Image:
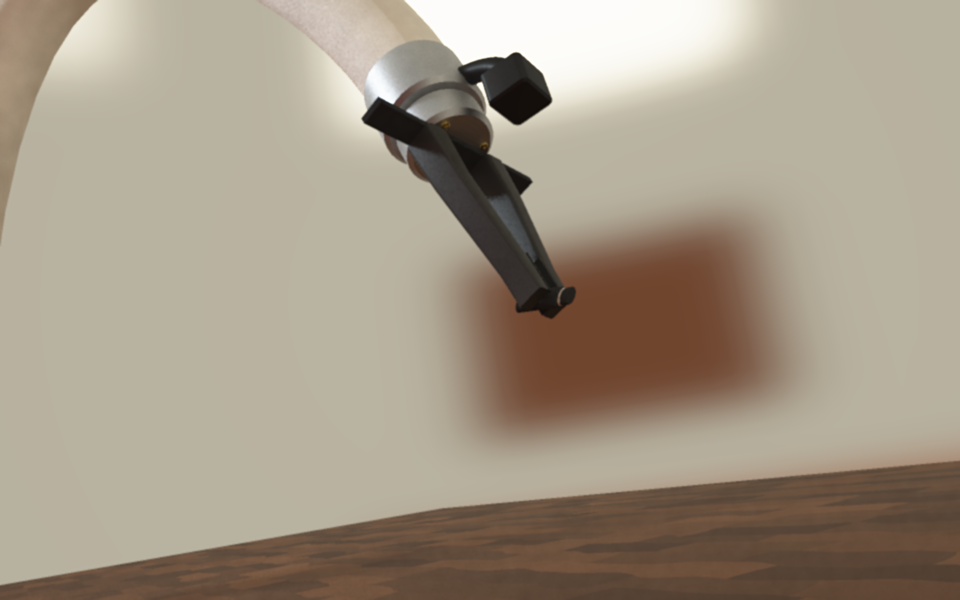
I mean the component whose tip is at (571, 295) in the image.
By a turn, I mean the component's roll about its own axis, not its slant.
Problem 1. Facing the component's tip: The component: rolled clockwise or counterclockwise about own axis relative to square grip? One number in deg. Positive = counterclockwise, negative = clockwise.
-32
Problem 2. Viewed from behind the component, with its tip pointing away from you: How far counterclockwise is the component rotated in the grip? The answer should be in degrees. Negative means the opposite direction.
32
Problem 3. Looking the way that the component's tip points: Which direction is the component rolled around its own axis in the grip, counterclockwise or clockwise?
counterclockwise
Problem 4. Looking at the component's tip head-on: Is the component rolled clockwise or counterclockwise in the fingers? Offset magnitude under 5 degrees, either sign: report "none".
clockwise
